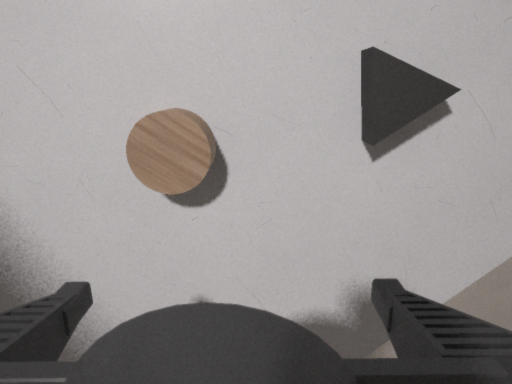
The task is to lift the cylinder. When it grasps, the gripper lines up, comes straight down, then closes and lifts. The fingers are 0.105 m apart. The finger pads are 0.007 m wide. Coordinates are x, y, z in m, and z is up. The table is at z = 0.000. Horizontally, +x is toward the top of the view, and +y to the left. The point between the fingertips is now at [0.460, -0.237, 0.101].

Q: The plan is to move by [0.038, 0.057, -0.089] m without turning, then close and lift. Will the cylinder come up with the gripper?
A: Yes

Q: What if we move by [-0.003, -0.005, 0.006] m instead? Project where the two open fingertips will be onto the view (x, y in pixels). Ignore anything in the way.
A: [98, 308] and [388, 305]

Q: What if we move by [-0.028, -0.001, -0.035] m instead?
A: [132, 301] and [344, 299]

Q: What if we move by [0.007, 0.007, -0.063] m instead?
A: [129, 216] and [322, 214]
